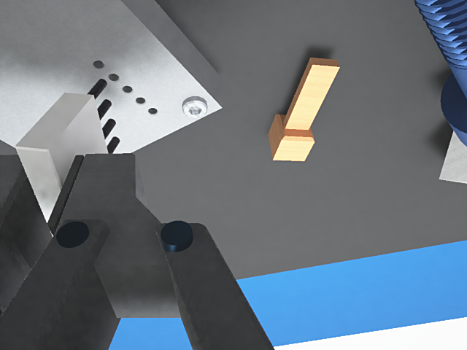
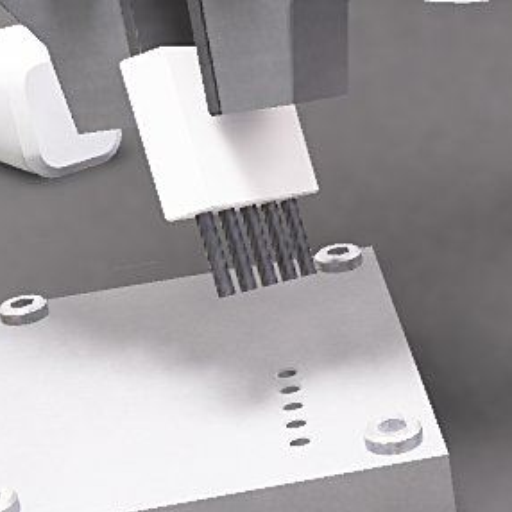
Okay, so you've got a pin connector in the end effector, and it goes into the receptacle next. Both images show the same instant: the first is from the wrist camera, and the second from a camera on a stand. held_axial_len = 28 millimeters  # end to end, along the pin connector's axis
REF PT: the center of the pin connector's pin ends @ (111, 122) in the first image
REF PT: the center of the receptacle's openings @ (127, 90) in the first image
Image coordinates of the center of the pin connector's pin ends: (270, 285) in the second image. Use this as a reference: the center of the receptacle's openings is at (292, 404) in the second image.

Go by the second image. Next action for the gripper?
Swing the pin connector's back end 6 degrees to the right and 21 degrees nearer to the camera, pivoting on its leading end. Turn it 29 degrees anticlockwise, as seen from its back end. Move the pin connector 5 mm nearer to the camera. Then slide it straight in.
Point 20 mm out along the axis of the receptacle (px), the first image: (124, 151)
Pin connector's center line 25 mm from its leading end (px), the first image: (61, 194)
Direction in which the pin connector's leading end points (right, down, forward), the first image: [0.17, -0.64, 0.75]
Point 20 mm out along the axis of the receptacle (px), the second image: (264, 253)
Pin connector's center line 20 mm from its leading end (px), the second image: (223, 123)
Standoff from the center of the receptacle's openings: 14 mm
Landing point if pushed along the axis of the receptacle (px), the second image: (289, 389)
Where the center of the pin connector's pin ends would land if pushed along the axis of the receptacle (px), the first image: (114, 79)
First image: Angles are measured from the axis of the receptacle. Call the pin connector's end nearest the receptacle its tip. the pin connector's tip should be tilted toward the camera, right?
yes
